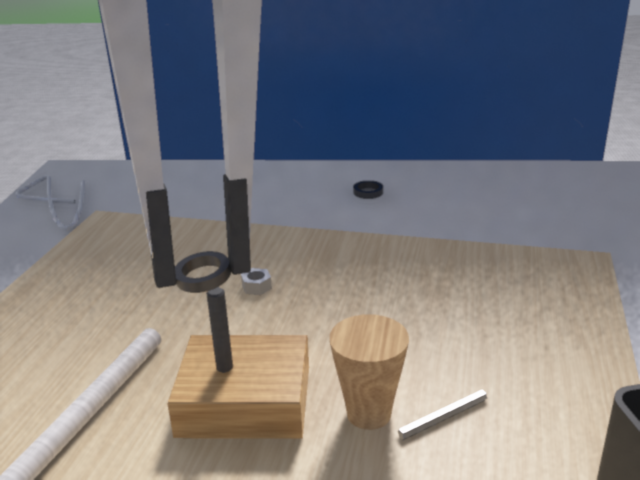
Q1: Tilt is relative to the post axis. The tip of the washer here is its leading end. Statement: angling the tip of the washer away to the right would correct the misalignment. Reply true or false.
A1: false
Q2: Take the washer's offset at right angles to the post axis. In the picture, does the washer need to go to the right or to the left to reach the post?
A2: It needs to go to the right.
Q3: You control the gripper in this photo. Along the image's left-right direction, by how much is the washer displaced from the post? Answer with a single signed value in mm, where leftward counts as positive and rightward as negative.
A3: +4 mm
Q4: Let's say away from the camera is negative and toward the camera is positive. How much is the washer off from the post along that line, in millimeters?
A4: +5 mm
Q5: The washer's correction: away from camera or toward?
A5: Away from the camera.
